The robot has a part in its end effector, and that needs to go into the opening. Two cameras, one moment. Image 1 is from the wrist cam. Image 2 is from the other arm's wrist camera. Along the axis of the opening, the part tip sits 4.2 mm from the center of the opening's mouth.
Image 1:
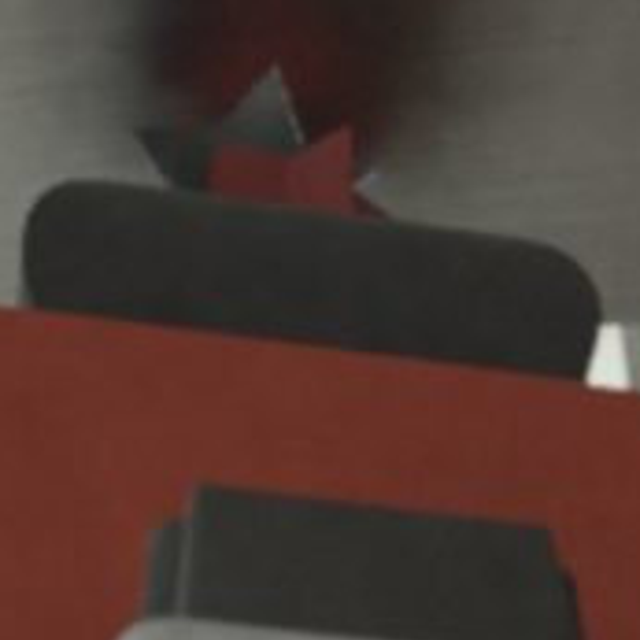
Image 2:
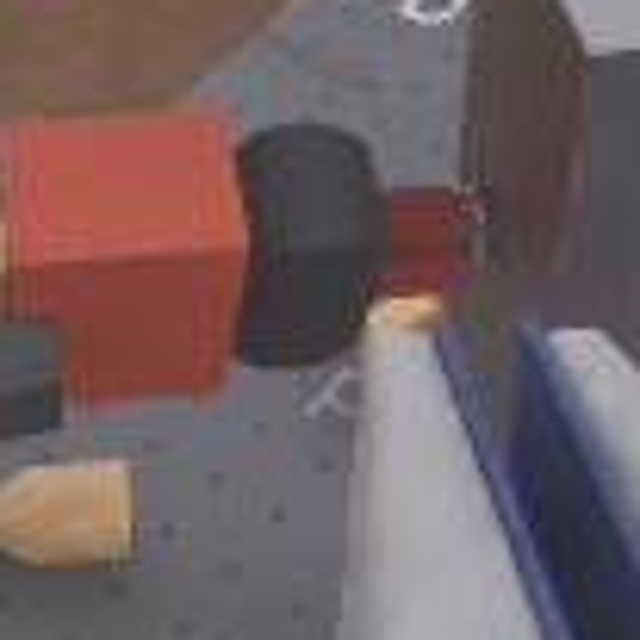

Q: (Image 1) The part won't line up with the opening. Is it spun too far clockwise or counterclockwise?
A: It's spun 13° too far clockwise.
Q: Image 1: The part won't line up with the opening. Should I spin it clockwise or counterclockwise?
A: Spin it 13° counterclockwise.
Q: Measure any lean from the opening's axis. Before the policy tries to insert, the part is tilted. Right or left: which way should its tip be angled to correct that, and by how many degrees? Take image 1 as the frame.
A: Left, 4 degrees
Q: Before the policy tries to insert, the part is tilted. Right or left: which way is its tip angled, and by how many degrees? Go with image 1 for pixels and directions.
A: Right, 4 degrees
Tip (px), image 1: [299, 204]
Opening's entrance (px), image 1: [247, 186]
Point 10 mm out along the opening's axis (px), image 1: [250, 246]
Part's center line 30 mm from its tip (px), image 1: [290, 429]
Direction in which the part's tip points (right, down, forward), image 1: [0.00, -0.55, 0.83]
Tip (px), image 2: [461, 237]
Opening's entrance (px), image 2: [488, 214]
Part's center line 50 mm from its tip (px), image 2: [149, 262]
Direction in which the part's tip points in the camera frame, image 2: [0.99, -0.08, 0.14]
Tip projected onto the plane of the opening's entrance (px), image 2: [486, 233]
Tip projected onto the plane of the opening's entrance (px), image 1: [296, 180]
